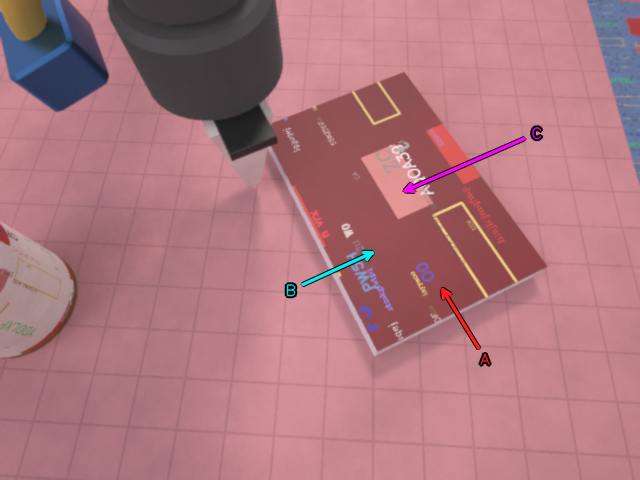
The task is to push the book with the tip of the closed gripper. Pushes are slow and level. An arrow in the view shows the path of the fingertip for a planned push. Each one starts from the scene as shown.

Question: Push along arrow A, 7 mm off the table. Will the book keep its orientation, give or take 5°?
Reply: Yes.

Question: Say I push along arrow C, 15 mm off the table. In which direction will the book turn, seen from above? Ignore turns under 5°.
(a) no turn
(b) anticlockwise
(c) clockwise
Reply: a
